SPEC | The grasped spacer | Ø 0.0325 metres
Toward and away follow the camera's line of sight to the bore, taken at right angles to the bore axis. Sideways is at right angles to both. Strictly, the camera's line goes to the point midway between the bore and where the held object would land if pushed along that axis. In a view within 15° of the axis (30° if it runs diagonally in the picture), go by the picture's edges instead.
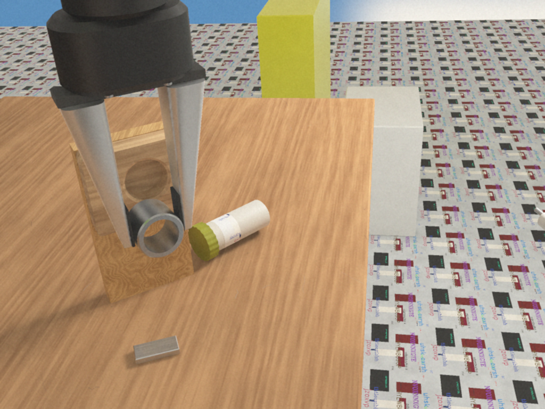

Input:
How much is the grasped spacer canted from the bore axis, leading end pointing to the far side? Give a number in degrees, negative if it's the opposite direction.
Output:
2

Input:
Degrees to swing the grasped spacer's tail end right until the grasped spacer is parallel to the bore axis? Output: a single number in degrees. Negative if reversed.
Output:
-2

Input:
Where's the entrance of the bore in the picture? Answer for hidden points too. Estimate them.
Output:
(147, 180)

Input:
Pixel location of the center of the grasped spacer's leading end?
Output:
(148, 220)

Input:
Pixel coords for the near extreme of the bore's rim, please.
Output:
(135, 165)

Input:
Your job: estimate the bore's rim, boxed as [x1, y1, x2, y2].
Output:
[125, 160, 168, 200]

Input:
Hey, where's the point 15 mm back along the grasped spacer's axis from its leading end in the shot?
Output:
(155, 229)

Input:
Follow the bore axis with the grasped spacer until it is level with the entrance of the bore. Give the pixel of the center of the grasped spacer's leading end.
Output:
(128, 192)
